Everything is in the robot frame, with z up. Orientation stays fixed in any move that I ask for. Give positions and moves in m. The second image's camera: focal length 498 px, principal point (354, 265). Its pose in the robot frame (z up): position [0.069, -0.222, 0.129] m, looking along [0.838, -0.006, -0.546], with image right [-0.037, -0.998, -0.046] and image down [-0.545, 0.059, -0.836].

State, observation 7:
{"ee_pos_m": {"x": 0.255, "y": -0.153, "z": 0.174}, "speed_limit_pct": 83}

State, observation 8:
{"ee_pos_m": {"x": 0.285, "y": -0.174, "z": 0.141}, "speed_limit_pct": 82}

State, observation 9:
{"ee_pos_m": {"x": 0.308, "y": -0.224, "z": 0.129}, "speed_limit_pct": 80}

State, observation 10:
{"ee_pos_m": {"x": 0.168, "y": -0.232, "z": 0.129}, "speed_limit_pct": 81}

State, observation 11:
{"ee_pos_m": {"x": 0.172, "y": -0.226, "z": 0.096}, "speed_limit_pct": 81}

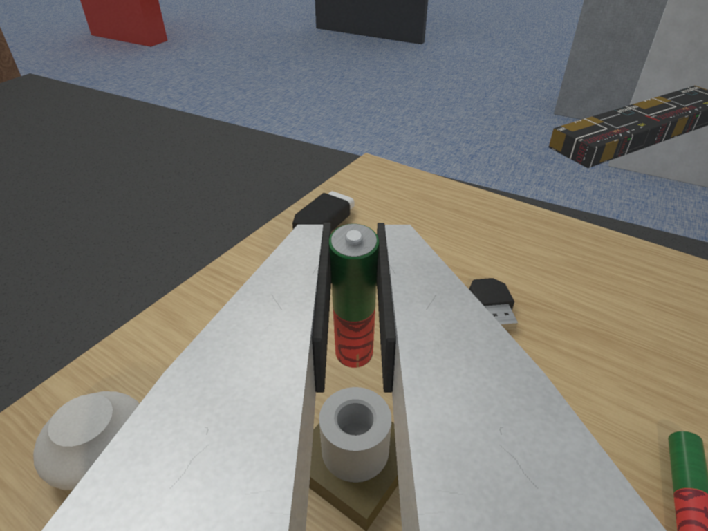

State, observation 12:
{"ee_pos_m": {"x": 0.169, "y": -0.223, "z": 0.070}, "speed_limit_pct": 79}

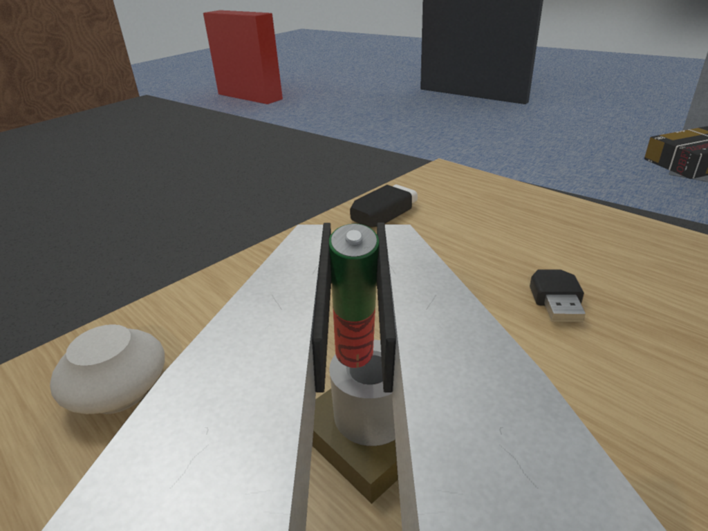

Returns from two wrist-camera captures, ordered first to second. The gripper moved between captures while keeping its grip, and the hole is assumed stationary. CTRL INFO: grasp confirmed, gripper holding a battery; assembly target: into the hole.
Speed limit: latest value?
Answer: 79%

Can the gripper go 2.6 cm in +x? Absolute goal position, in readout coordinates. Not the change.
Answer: {"x": 0.195, "y": -0.223, "z": 0.070}
